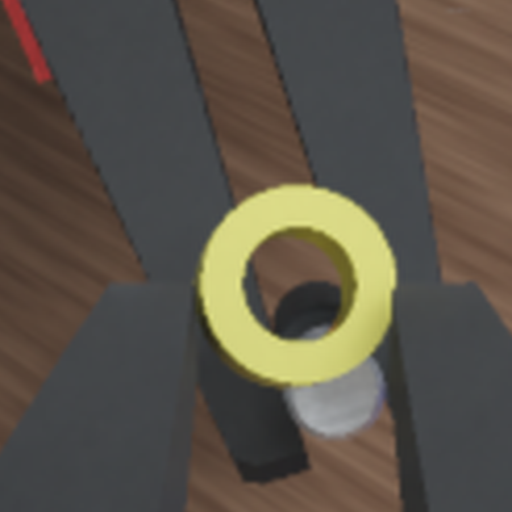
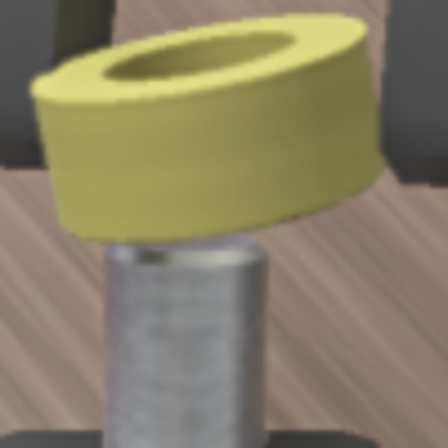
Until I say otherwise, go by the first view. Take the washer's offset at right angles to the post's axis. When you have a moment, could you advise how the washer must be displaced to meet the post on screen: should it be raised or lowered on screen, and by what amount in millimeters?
Lowered, 8.2 mm
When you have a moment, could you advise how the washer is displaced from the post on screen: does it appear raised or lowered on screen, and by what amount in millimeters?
Raised, 8.2 mm
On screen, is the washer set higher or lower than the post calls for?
higher
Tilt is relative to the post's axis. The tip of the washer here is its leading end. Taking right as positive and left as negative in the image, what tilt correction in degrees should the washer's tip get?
9°
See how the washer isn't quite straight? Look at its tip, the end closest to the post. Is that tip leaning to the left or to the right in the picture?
Left
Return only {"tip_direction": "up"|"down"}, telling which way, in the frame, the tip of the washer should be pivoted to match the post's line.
{"tip_direction": "up"}
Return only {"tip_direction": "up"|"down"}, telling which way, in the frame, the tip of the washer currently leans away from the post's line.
{"tip_direction": "down"}
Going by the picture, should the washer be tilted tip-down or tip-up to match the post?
tip-up
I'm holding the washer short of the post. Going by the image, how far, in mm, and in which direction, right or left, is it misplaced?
4.0 mm, left
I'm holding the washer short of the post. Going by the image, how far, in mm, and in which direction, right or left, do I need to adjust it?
4.0 mm, right
